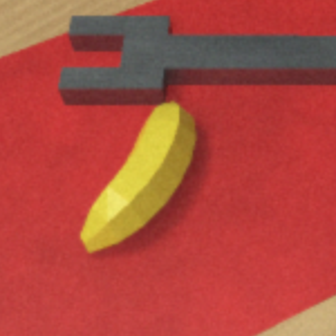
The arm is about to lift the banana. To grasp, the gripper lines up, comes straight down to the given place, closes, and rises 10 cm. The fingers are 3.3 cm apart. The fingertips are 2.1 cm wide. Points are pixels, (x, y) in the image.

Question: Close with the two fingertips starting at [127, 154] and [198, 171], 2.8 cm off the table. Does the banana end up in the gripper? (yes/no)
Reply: no
